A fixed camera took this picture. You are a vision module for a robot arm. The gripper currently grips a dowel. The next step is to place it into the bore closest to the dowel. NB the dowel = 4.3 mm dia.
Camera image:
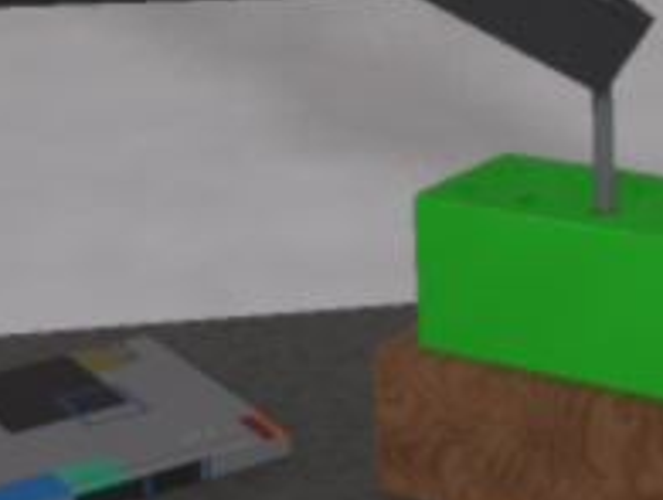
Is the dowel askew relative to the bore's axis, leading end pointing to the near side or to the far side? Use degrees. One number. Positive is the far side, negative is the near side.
0
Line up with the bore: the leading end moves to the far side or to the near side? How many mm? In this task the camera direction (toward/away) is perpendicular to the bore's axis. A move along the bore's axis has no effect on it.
Can't tell exactly from this view: probably between 4.0 mm to the near side and 7.0 mm to the far side. I'd look again from closer, or from another side.
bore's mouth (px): (605, 210)
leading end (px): (605, 209)
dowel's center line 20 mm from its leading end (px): (602, 117)
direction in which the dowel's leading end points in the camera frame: [0.04, 0.98, 0.19]
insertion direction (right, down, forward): [0.03, 0.98, 0.20]
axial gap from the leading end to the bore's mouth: 0.2 mm
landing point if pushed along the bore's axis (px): (605, 210)
